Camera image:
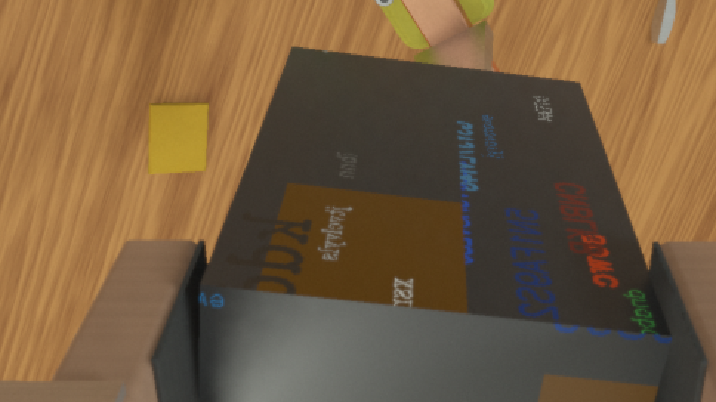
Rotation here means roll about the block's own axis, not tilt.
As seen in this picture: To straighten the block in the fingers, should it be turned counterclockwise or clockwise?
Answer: counterclockwise
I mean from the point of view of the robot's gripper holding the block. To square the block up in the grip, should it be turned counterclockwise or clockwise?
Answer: counterclockwise
